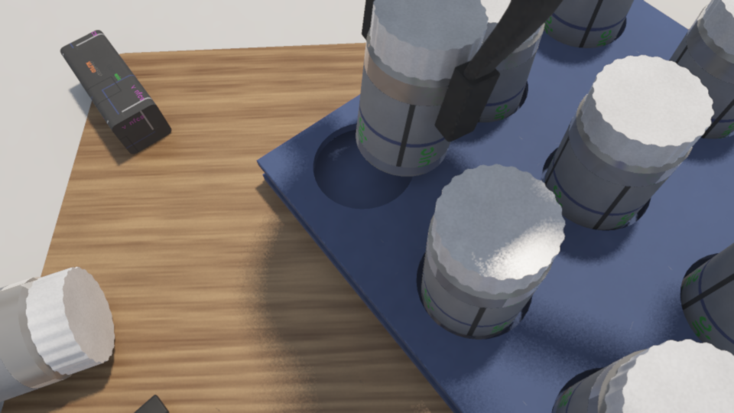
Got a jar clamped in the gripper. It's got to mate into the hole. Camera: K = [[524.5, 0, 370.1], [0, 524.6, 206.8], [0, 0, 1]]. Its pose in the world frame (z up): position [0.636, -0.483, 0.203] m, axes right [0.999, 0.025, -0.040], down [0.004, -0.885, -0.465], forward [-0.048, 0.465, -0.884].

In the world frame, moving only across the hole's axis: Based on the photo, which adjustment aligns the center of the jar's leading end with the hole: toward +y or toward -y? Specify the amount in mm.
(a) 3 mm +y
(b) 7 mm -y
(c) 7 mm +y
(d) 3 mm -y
b
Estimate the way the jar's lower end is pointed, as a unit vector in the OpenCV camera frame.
[-0.10, 0.54, 0.84]
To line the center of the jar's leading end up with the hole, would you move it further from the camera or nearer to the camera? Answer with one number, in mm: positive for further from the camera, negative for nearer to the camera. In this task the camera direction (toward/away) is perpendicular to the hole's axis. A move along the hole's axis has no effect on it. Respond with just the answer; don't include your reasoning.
-7
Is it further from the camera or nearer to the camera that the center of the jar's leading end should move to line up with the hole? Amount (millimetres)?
7 mm nearer
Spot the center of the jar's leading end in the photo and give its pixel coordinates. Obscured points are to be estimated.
(401,141)
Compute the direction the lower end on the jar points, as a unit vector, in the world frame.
[-0.13, -0.09, -0.99]
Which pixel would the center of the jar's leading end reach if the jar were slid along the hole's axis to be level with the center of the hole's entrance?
(401,149)
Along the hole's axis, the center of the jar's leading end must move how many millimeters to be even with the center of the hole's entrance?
6 mm
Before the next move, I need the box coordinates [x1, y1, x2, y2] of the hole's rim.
[313, 122, 414, 209]
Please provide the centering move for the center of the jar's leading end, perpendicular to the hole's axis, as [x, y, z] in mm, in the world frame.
[-15.8, -7.3, 0.0]
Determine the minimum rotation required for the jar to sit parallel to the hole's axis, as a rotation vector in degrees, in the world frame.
[5, -8, 0]
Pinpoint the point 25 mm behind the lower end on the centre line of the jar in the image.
(411,99)
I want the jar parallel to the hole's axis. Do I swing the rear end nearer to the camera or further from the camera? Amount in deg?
5 deg nearer
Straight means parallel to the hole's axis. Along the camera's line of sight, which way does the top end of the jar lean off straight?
Away from the camera
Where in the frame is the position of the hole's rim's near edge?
(364,208)
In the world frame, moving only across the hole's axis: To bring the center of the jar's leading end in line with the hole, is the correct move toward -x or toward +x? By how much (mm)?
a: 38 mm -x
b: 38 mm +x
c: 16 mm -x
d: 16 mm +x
c
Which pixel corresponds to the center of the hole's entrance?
(363,163)
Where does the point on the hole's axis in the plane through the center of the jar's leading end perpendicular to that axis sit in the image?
(363,156)
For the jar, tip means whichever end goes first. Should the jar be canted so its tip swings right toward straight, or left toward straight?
Right
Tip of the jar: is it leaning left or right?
Left.
